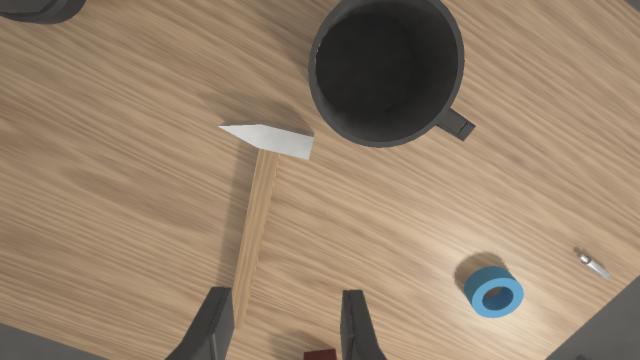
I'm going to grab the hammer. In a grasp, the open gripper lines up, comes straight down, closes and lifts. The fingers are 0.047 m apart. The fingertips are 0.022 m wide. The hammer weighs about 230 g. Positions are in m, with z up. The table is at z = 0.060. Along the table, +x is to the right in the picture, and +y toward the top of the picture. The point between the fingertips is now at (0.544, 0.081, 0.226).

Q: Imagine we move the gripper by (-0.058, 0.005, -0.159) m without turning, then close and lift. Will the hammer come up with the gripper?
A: No.

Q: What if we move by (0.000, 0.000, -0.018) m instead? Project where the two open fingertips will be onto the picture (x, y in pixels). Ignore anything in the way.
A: (242, 279) and (338, 281)

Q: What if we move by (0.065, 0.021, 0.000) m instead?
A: (387, 266) and (500, 268)

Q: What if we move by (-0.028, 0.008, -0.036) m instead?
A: (195, 246) and (283, 248)

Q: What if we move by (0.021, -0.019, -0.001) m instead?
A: (283, 338) and (384, 339)
